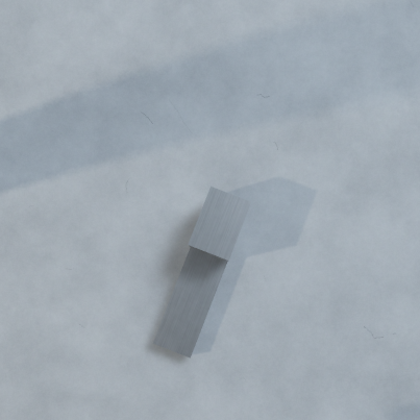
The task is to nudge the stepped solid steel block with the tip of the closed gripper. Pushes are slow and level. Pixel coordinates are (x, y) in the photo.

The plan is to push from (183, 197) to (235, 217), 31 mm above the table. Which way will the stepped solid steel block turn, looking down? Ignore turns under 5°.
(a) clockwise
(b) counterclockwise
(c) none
a
